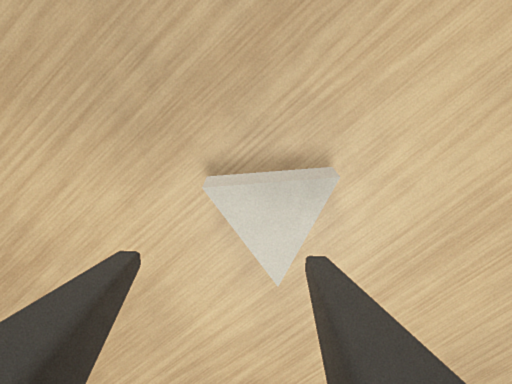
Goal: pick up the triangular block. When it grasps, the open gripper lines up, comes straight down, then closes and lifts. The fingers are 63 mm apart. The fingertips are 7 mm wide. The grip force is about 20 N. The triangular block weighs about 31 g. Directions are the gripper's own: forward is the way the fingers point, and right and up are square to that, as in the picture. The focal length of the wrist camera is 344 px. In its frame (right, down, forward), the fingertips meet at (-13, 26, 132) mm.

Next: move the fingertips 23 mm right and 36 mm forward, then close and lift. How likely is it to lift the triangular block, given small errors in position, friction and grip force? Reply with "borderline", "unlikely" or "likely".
unlikely

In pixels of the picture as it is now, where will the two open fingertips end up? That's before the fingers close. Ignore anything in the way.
(211, 221) and (342, 224)

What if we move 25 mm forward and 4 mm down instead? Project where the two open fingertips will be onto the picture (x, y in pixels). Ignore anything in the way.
(158, 238) and (297, 241)

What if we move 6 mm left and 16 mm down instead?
(128, 294) and (286, 297)

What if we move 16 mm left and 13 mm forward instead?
(111, 241) and (263, 246)

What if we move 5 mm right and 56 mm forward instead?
(182, 204) and (299, 208)
